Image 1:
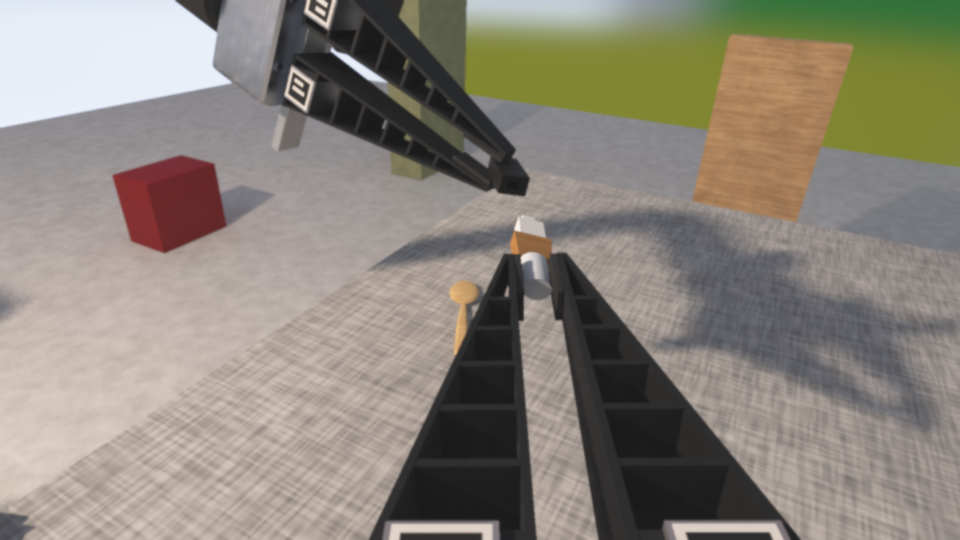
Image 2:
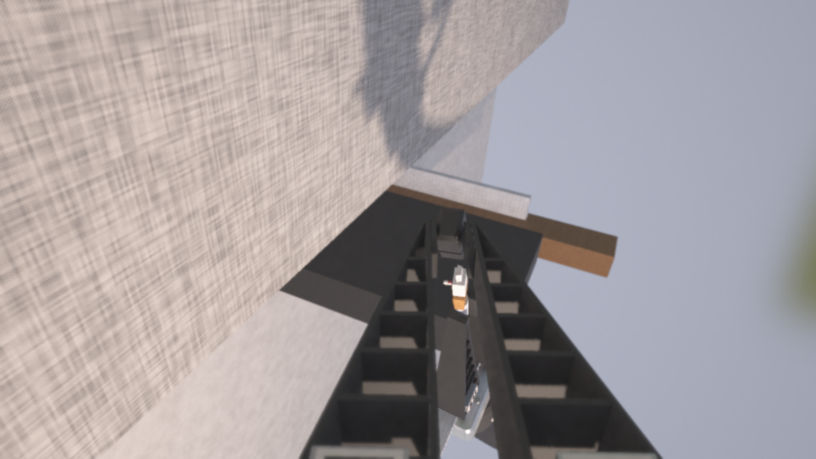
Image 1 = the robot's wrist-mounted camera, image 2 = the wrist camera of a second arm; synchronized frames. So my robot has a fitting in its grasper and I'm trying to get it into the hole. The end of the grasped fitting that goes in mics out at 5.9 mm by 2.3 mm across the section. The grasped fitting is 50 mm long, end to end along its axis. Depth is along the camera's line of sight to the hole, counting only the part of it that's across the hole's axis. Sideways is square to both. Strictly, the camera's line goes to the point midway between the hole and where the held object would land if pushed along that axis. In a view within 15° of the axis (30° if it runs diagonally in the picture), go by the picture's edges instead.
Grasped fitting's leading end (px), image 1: (527, 219)
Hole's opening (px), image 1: (513, 185)
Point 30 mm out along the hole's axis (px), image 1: (533, 216)
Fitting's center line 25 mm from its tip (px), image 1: (531, 250)
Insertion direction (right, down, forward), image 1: [-0.19, -0.51, 0.84]
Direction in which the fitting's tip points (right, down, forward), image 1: [0.02, -0.50, 0.87]
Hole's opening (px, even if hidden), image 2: (454, 243)
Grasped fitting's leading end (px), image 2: (459, 270)
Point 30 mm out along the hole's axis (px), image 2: (460, 263)
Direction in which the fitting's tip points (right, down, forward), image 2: [-0.12, -0.52, -0.85]
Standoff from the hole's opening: 32.3 mm
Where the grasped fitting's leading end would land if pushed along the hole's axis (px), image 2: (453, 250)
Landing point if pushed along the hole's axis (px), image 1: (507, 185)
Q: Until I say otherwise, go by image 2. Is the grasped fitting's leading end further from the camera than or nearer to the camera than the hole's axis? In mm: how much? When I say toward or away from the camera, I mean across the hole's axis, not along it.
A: 2.4 mm nearer
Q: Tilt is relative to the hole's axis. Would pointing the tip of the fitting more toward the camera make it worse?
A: No
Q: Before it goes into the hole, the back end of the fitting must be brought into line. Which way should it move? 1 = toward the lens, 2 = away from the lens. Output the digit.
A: 2
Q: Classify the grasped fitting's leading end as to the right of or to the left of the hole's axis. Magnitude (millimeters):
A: 1.4 mm left
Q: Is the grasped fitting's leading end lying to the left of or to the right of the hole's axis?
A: Left
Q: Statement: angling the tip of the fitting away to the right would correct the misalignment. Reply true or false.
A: false
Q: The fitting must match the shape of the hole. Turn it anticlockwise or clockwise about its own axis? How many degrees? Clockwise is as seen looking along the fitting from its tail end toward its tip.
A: 3 degrees anticlockwise
